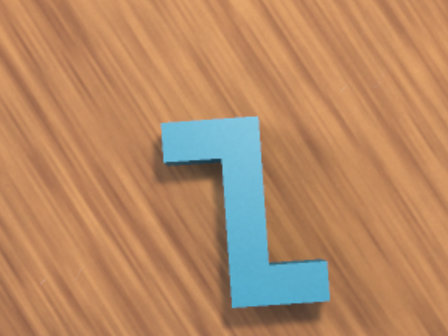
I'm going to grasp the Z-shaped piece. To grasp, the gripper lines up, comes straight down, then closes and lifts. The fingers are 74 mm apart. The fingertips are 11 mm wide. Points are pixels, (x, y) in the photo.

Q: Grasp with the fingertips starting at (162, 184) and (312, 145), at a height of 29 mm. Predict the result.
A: It's held firmly, and lifts cleanly.
